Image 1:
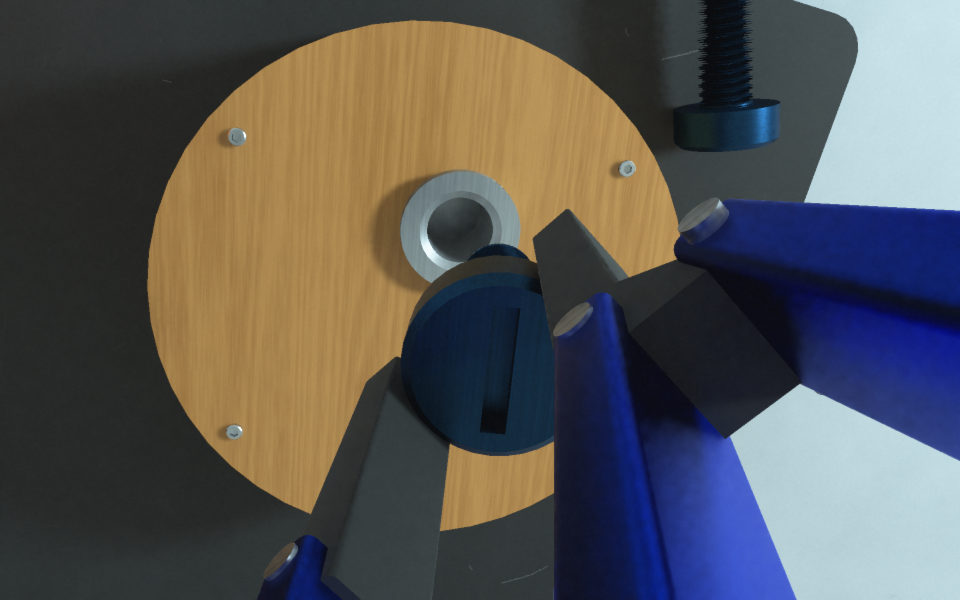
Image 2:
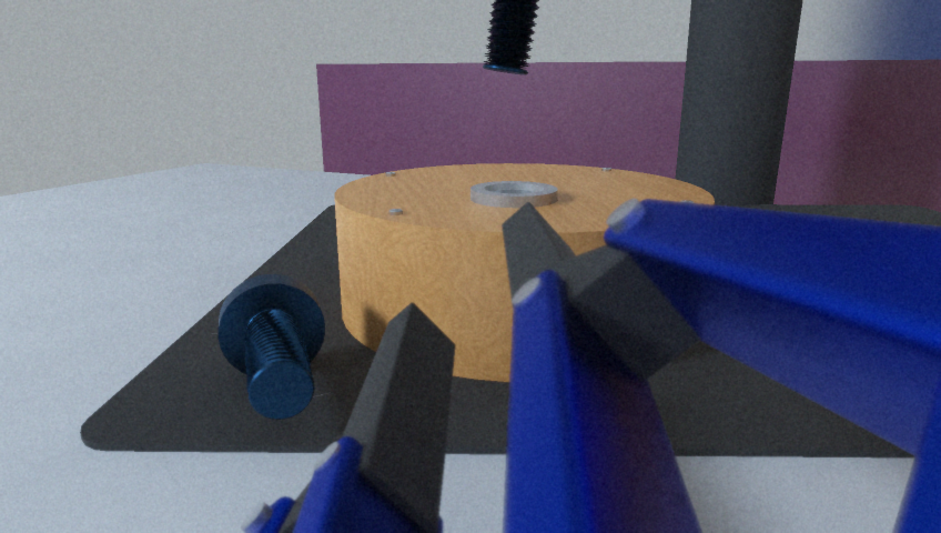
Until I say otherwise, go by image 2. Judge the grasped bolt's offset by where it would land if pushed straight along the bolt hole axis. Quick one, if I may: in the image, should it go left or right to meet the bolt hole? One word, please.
right
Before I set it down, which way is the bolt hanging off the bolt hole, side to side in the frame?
Left
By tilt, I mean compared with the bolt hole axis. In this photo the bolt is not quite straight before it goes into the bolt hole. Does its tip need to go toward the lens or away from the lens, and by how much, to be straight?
Away from the lens, 3°
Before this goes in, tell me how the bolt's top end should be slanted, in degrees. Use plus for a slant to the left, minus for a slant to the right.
+8°
